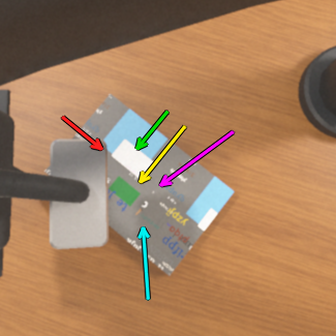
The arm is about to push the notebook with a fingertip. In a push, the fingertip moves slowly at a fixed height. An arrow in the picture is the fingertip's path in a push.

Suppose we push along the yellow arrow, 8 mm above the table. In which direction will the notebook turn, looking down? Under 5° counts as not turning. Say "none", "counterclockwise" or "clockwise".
none
